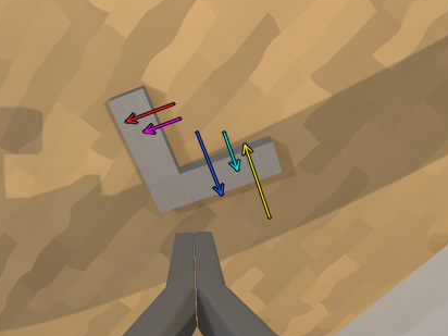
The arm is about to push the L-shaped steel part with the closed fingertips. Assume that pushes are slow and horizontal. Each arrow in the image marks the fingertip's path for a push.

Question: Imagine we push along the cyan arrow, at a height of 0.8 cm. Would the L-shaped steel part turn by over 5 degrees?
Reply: Yes
